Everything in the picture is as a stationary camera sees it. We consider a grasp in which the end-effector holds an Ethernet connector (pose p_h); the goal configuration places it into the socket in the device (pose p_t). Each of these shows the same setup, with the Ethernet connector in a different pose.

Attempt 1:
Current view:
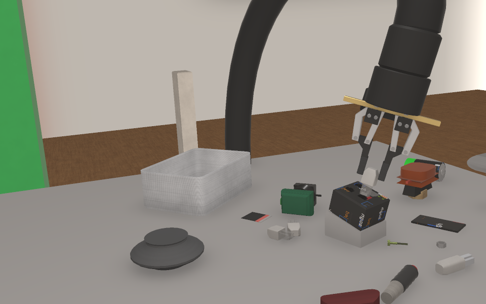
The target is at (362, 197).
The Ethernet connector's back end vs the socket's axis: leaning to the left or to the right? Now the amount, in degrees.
right, 3 degrees
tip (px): (364, 195)
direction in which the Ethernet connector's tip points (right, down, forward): [-0.23, 0.94, 0.24]

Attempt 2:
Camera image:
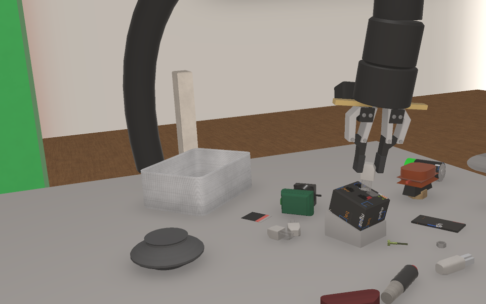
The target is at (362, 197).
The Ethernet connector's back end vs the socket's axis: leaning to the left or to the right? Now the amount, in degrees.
left, 7 degrees
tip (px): (365, 189)
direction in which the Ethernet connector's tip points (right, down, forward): [-0.03, 0.94, 0.33]

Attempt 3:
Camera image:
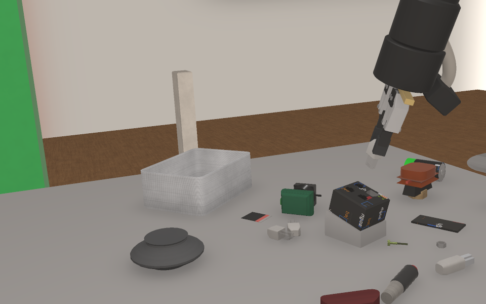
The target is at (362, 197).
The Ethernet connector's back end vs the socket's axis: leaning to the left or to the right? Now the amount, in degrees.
right, 5 degrees
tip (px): (369, 166)
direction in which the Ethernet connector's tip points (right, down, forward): [-0.20, 0.86, 0.46]

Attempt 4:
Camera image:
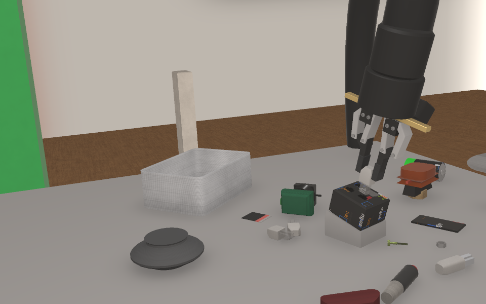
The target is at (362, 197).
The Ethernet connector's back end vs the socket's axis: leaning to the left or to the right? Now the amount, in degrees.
0 degrees
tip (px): (363, 192)
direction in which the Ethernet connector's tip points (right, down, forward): [-0.12, 0.90, 0.43]

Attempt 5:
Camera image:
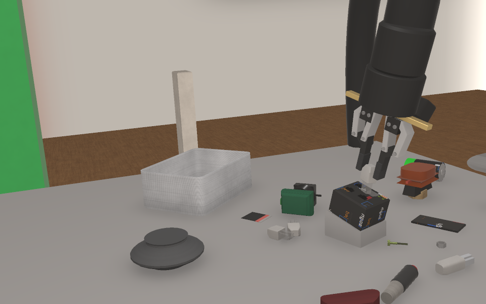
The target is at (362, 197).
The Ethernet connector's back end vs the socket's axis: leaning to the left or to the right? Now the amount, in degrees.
left, 3 degrees
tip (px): (365, 192)
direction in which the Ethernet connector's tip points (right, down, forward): [-0.11, 0.94, 0.33]

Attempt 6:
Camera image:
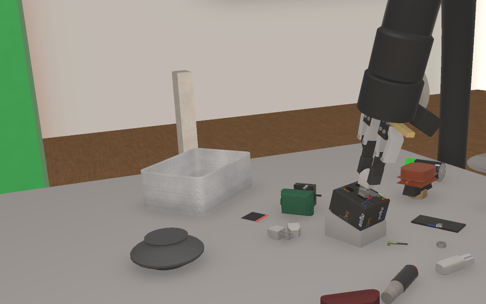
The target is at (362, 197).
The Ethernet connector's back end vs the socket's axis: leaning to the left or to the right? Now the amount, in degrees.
0 degrees
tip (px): (363, 195)
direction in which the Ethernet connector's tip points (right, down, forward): [-0.12, 0.90, 0.43]

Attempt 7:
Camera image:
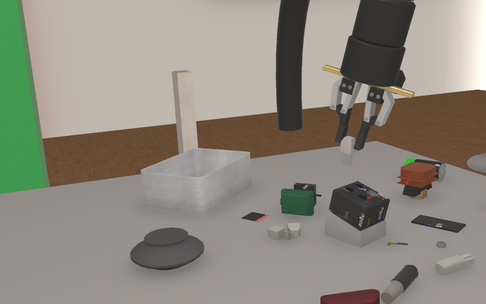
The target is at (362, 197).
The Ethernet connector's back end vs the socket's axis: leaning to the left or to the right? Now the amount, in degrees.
left, 6 degrees
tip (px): (346, 163)
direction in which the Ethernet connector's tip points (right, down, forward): [-0.03, 0.93, 0.36]

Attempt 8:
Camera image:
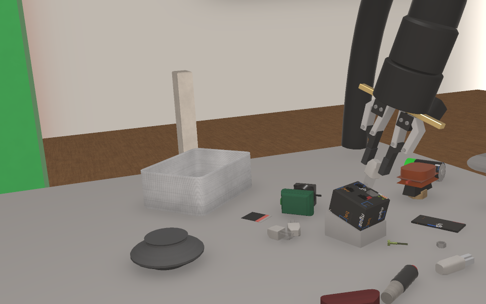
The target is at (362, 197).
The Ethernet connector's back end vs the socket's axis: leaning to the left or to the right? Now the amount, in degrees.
right, 6 degrees
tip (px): (367, 185)
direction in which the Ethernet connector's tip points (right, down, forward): [-0.23, 0.88, 0.42]
